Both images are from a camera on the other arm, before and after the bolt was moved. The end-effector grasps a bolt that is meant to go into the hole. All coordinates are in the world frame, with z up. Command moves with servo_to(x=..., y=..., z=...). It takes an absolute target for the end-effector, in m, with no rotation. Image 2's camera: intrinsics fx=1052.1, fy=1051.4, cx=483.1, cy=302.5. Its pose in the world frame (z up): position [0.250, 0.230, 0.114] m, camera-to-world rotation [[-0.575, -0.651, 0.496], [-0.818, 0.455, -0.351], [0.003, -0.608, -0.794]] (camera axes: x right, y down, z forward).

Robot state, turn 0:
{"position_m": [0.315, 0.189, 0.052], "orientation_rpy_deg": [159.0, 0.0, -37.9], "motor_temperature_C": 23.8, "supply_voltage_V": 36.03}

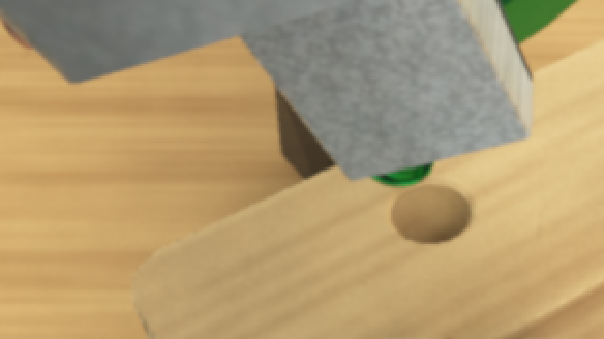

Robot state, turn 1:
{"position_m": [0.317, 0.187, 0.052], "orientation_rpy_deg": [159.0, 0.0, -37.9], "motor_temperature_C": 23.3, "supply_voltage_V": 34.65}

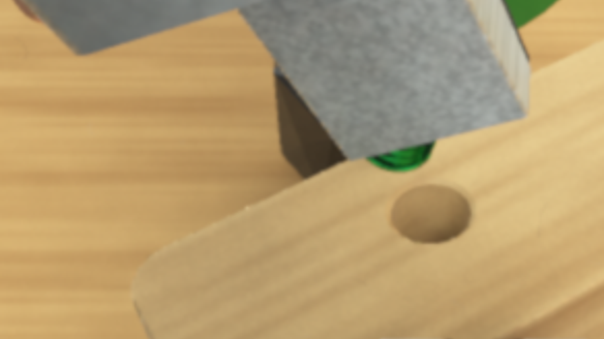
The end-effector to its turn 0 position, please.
servo_to(x=0.315, y=0.189, z=0.052)
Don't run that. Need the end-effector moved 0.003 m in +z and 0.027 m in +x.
servo_to(x=0.344, y=0.187, z=0.055)
